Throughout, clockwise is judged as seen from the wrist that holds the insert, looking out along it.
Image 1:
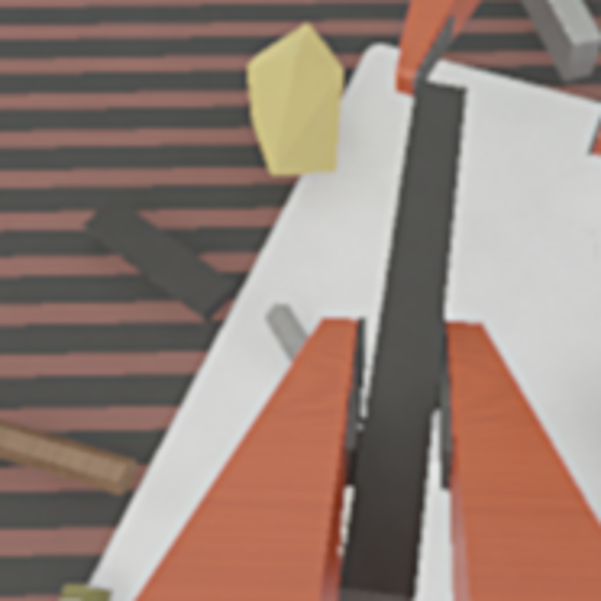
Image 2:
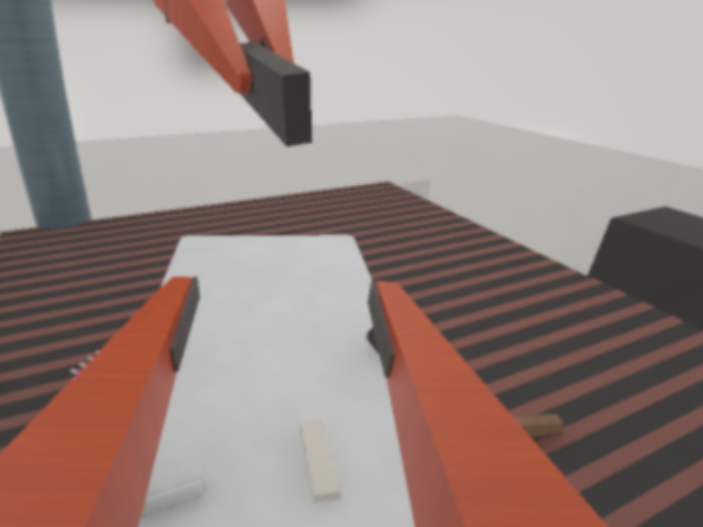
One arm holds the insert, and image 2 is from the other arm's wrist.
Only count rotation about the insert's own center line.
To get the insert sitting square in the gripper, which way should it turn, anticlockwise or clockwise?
Anticlockwise

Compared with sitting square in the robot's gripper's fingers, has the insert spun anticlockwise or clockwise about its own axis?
Clockwise
